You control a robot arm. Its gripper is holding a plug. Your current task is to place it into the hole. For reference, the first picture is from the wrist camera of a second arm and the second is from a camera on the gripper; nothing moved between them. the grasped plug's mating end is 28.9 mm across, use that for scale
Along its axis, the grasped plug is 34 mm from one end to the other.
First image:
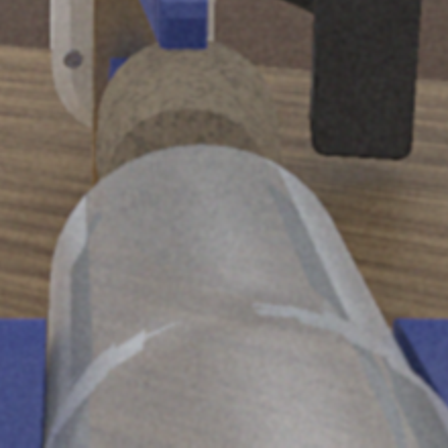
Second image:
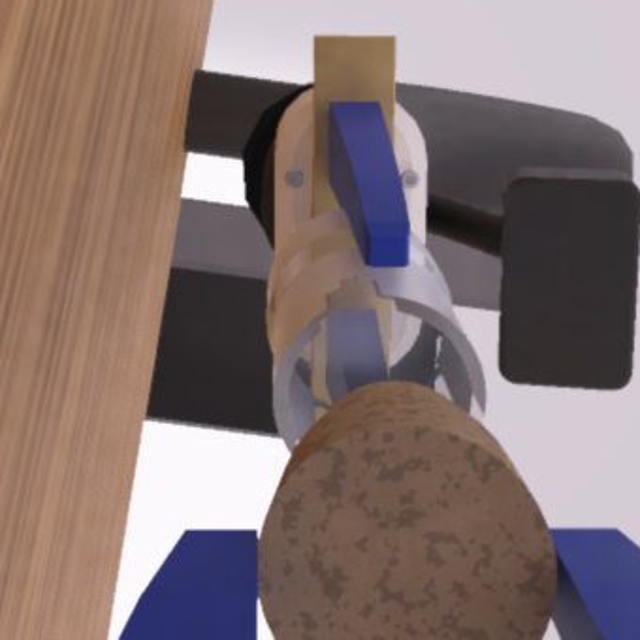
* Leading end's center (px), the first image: (188, 188)
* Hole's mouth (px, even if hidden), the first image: (198, 285)
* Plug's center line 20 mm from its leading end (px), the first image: (187, 149)
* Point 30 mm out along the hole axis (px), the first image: (175, 186)
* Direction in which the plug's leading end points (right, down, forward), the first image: [-0.10, 0.12, -0.99]
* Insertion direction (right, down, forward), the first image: [0.00, 0.19, -0.98]
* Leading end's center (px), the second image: (395, 467)
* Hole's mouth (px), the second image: (379, 399)
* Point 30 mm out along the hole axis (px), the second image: (399, 478)
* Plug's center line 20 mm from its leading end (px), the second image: (400, 522)
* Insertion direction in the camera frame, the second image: [0.01, -0.16, 0.99]
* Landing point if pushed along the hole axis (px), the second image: (375, 388)
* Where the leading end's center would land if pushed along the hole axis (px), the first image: (213, 290)

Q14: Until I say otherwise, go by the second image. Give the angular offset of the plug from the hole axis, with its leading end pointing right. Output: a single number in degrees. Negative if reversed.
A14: 3

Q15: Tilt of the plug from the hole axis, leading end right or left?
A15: Right

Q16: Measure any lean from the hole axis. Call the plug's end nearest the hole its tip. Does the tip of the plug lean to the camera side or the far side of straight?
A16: It leans to the far side, by 7°.

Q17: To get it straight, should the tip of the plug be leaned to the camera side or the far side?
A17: Lean it 7° to the camera side.

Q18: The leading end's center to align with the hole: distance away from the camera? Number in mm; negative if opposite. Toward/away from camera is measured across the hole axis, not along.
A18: 2.0

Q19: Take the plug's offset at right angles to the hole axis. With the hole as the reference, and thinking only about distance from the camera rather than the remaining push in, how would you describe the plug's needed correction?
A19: Further from the camera
